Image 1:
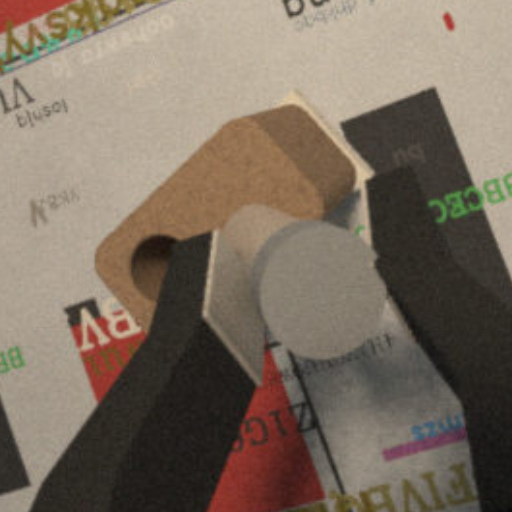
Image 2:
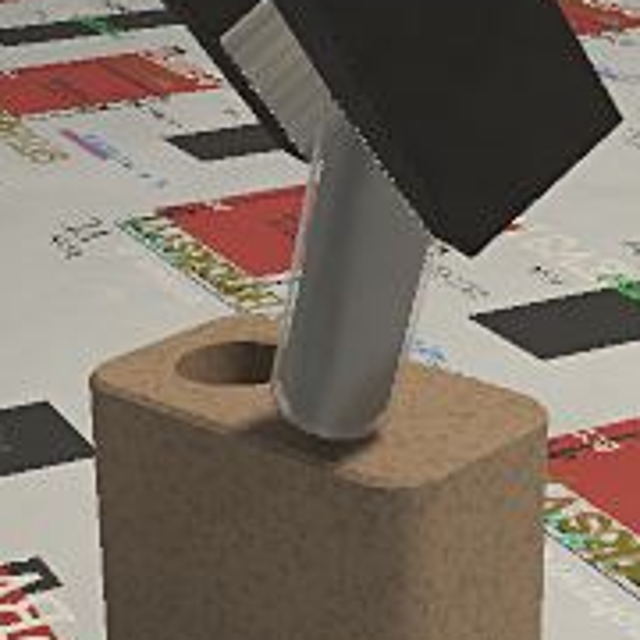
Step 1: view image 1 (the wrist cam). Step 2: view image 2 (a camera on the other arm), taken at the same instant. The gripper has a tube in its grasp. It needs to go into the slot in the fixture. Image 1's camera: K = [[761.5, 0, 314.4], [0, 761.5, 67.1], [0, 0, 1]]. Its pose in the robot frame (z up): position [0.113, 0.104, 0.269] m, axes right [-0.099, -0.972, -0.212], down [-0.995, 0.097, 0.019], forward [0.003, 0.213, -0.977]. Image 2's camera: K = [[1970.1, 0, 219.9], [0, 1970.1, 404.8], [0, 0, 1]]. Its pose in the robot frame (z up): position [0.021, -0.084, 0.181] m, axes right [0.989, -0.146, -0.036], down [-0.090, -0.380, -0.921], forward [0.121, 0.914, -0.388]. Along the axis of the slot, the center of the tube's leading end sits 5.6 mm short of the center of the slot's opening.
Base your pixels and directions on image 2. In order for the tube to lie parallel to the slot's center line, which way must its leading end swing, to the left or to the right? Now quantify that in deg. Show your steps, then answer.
Leading end at (333, 395)
30 mm back along its center line: (368, 239)
If it were straight, that would be at (330, 190)
The difference has a component of 34.0 px to the right
At about 7.59 px/mm, that's 34.0 / 7.59 = 4.5 mm
Its rear end leans asin(4.5 / 30) = 9° that way, so its leading end points to the left
So: 9° right

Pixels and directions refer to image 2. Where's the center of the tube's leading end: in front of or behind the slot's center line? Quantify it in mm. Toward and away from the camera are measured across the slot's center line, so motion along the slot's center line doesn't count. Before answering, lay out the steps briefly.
Image 2: leading end at (333, 395), slot at (237, 360)
Image 1: leading end at (255, 238), slot at (161, 270)
Let g be the gap along the axis, d the offset away from image 2's camera, and s the offset to the right in image 2
s ≈ 14.0 mm
In image 2 it looks -5.5 mm out along the axis: 0.93 g + 0.37 d - 0.01 s = -5.5
In image 1 it looks 7.0 mm across the axis (down is positive): -0.63 d - 0.78 s = 7.0
Solving: g = 5.6 mm, d = -28.4 mm
So: 28.4 mm in front

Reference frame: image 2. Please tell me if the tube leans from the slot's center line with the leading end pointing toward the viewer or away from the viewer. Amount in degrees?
25° away
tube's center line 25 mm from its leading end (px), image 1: (270, 250)
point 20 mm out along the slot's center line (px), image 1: (129, 292)
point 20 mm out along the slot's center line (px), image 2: (233, 237)
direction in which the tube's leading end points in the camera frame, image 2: [-0.11, 0.67, 0.73]
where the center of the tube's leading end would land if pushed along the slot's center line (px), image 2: (333, 432)
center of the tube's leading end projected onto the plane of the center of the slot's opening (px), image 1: (261, 233)

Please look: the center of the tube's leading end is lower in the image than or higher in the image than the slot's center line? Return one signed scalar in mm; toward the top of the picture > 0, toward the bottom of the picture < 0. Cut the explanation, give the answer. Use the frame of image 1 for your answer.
12.1
